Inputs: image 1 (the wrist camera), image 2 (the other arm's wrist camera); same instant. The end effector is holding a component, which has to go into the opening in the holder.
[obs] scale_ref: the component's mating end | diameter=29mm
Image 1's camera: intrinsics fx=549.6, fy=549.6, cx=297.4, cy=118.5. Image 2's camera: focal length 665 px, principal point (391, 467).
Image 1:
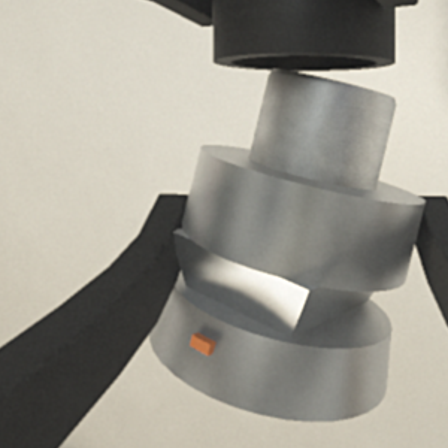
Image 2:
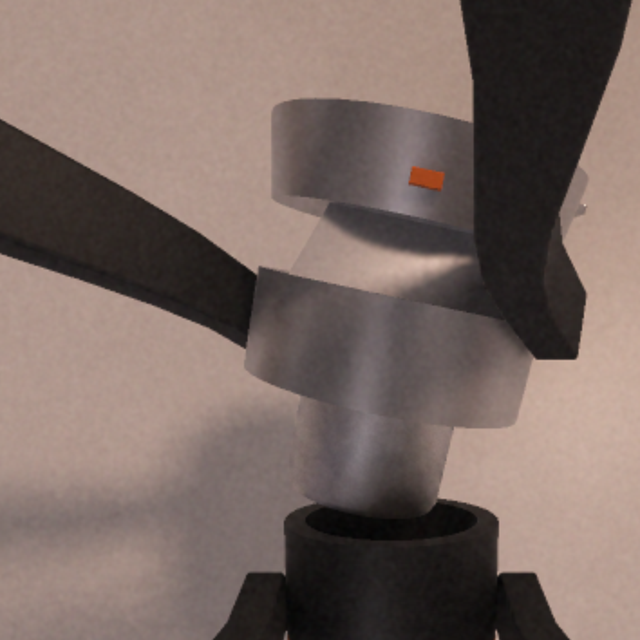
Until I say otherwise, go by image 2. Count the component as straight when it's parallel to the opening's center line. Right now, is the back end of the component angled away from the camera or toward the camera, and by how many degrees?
Toward the camera, 6 degrees
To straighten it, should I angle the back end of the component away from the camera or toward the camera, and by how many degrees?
Away from the camera, 6 degrees
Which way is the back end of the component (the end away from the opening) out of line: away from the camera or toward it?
Toward it
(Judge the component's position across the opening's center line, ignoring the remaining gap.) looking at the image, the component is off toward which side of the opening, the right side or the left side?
the left side
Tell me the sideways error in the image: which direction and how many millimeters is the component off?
Left, 5.7 mm
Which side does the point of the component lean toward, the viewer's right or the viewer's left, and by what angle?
The viewer's left, 12°
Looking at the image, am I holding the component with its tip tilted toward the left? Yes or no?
Yes
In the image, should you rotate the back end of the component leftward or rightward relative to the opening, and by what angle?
Leftward, 12°
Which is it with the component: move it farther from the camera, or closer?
Move it closer to the camera, 3.3 mm.
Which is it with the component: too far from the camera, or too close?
Too far from the camera, 3.3 mm.
